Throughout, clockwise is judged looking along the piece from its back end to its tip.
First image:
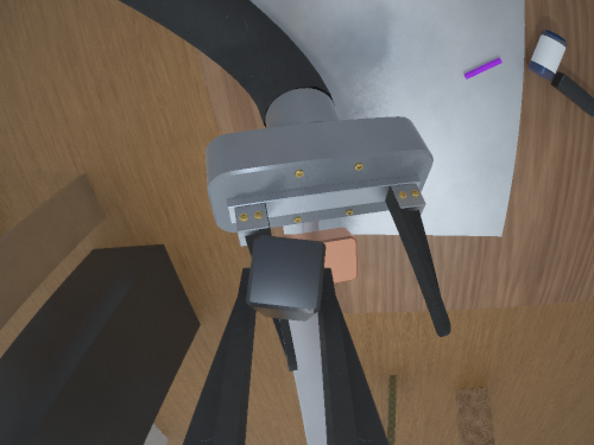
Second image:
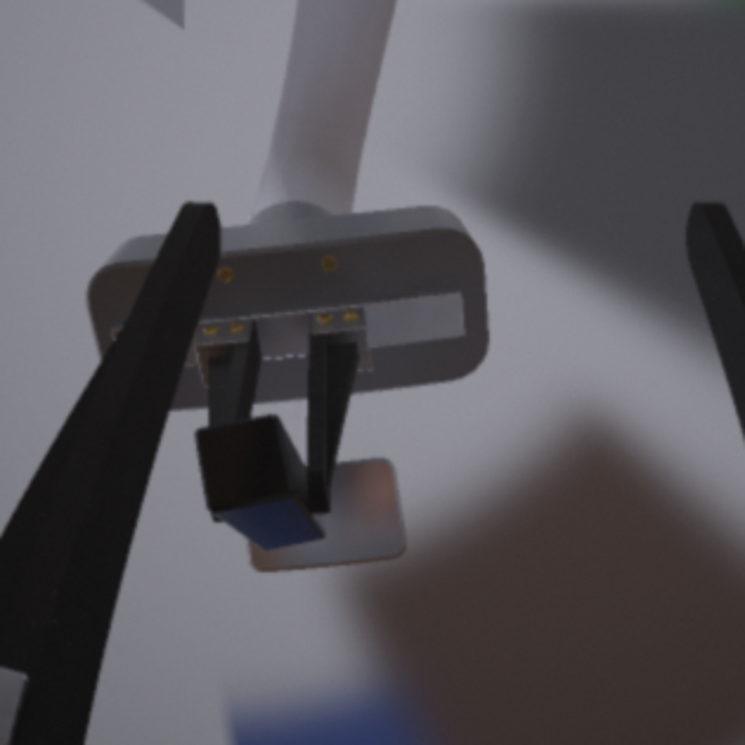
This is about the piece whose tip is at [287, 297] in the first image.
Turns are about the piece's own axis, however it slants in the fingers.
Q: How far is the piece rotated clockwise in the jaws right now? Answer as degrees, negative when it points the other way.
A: +6
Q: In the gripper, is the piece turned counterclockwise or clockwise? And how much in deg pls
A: 6° clockwise
